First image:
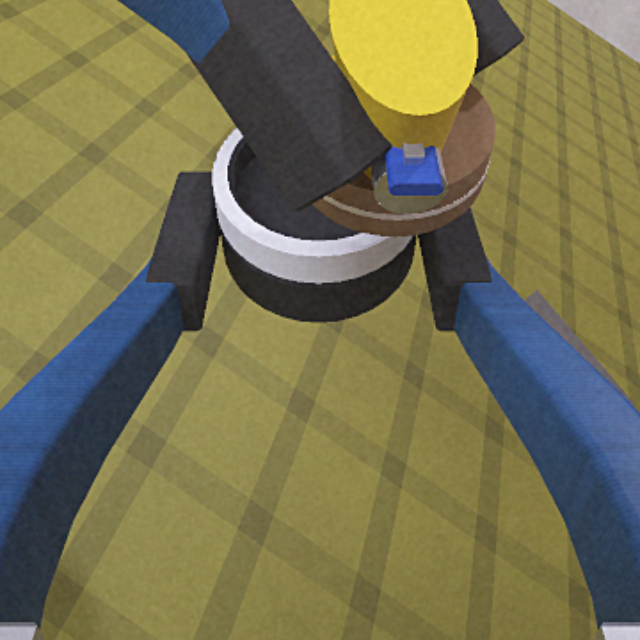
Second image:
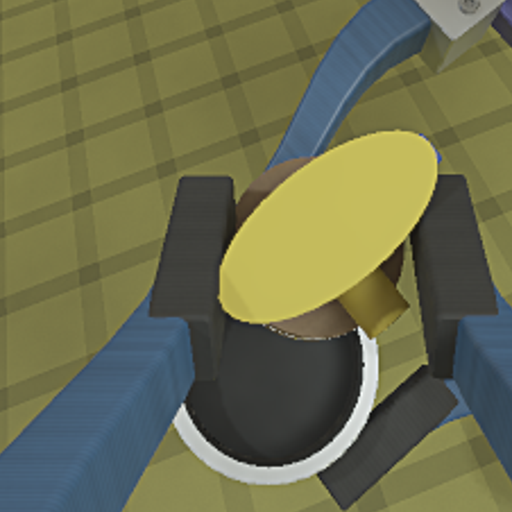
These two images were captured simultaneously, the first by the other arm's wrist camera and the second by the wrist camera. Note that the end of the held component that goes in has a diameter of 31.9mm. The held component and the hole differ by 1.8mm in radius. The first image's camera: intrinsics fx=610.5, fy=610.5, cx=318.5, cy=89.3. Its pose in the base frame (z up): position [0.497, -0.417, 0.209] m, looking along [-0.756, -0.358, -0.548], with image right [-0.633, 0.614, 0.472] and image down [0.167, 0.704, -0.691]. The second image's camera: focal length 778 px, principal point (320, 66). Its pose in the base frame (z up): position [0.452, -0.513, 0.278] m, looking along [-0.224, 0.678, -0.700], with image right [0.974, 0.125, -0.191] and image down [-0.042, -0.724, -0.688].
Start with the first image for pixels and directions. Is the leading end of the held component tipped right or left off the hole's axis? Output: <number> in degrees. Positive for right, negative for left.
0

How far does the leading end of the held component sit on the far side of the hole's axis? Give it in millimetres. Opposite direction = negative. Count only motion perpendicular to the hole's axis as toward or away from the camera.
-15.4

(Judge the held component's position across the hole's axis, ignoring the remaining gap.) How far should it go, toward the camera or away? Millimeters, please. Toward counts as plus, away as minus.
-15.4 mm
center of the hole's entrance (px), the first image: (318, 166)
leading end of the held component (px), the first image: (386, 162)
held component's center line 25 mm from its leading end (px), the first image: (397, 38)
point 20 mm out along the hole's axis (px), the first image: (318, 90)
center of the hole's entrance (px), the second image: (272, 362)
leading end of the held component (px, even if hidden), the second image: (309, 253)
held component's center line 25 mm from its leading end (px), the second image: (328, 226)
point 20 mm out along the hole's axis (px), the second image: (280, 358)
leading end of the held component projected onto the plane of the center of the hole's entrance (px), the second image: (300, 267)
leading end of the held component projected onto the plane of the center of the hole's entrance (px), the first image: (379, 229)

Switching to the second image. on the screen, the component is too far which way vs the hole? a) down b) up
b
